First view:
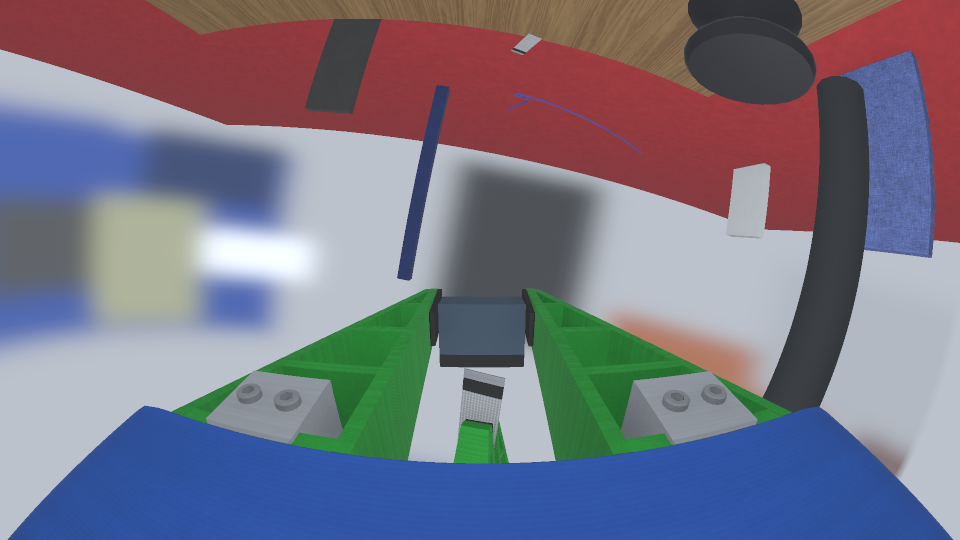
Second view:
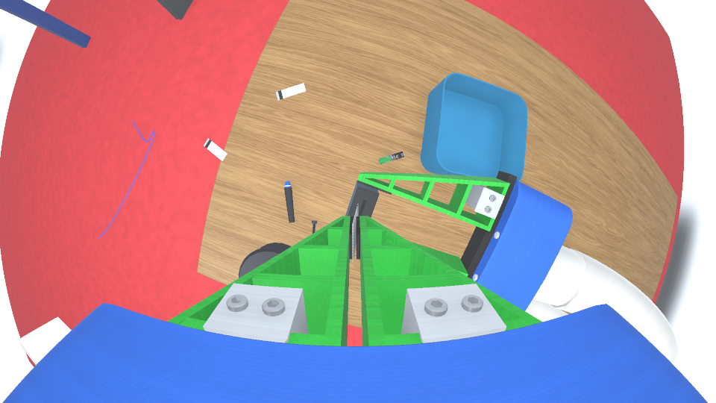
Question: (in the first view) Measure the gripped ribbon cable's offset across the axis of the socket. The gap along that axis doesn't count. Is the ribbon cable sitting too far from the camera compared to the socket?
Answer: Yes
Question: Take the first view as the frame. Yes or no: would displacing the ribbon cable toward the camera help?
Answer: Yes
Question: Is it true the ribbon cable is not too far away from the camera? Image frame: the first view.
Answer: No
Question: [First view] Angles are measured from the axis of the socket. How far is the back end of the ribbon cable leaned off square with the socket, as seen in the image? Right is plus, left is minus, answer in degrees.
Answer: -6°
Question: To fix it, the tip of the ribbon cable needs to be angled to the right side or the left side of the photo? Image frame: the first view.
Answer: It needs to be angled to the left side.
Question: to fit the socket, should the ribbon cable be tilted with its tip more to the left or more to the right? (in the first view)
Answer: left
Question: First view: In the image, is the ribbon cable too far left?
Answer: No
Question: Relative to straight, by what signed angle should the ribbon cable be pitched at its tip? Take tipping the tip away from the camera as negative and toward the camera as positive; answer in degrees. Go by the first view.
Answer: -5°
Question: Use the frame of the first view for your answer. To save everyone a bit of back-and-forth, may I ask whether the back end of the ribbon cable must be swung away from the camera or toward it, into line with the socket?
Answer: Toward
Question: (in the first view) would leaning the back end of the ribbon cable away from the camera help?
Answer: no
